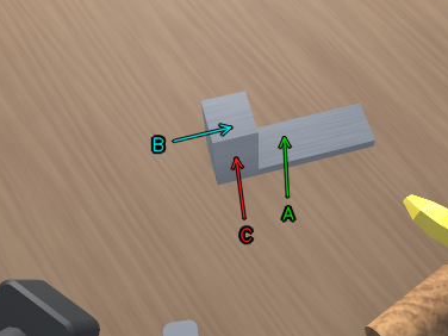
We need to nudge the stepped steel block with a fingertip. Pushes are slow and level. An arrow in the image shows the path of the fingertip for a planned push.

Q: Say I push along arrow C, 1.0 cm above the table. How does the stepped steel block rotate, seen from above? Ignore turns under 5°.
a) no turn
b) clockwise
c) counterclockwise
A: b
